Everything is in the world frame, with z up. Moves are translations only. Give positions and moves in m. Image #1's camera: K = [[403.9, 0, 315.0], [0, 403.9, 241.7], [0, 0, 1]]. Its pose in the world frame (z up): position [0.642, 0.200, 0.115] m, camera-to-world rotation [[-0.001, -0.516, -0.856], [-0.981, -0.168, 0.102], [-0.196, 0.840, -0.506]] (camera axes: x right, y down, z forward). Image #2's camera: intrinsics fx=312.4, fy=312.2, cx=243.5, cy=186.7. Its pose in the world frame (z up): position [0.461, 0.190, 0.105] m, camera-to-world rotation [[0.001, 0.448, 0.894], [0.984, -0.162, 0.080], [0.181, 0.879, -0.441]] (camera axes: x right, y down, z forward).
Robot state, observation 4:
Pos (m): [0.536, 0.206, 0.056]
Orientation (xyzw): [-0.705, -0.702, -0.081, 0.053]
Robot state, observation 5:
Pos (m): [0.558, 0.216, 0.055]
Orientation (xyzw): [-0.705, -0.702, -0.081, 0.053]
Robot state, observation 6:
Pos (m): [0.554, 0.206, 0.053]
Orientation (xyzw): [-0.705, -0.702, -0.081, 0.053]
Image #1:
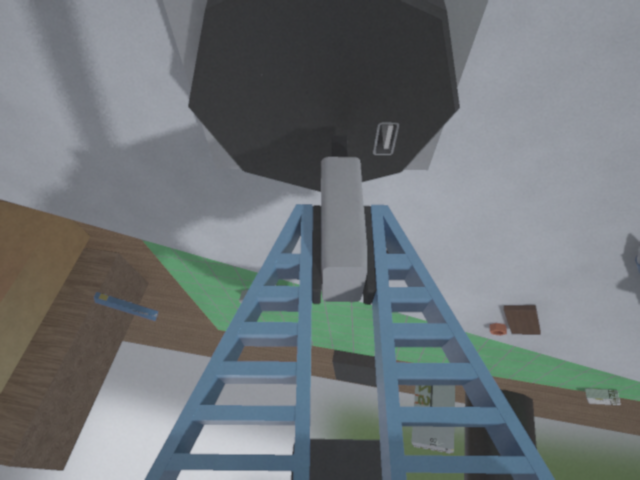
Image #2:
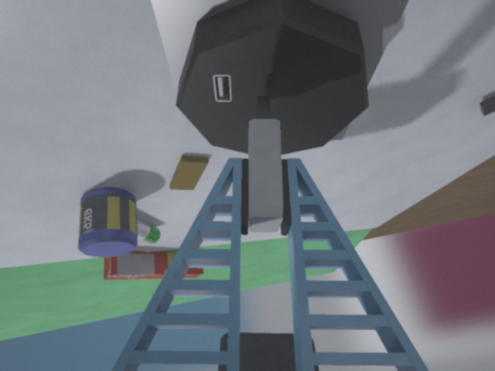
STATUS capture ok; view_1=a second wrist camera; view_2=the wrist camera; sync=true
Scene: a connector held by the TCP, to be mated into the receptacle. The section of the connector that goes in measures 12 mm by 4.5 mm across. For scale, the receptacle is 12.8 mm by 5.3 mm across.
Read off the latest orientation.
[-0.705, -0.702, -0.081, 0.053]

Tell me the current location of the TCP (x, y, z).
[0.554, 0.206, 0.053]
